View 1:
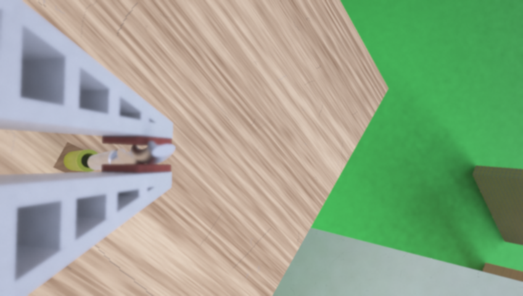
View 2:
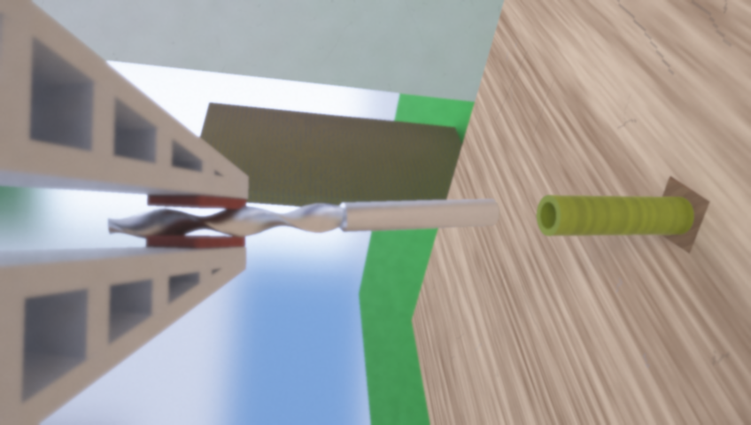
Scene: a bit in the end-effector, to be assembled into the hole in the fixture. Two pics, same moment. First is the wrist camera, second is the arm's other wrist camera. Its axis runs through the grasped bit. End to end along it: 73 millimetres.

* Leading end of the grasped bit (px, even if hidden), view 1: (95, 162)
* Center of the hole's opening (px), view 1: (88, 160)
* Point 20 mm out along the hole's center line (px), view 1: (100, 160)
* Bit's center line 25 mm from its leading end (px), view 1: (111, 159)
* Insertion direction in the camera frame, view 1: [-0.54, 0.03, 0.84]
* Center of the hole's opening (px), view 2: (548, 215)
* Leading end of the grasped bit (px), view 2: (494, 212)
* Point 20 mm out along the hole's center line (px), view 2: (462, 215)
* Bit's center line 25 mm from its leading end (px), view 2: (379, 216)
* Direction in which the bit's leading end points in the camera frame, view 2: [0.95, -0.03, 0.32]
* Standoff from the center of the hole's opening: 12.9 mm
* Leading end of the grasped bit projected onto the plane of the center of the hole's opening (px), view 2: (548, 212)
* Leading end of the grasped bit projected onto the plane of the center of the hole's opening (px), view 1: (88, 162)

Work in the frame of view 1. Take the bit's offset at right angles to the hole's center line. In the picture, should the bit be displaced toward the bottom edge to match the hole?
No

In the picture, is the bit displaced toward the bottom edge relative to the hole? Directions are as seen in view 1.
Yes

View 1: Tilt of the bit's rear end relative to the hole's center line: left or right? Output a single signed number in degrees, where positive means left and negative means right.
0

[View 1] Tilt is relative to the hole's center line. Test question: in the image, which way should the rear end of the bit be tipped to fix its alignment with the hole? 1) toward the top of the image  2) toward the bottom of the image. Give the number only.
2

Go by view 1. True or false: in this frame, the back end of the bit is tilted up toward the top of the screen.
True

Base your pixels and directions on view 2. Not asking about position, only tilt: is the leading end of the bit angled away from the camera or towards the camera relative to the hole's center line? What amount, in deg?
0°
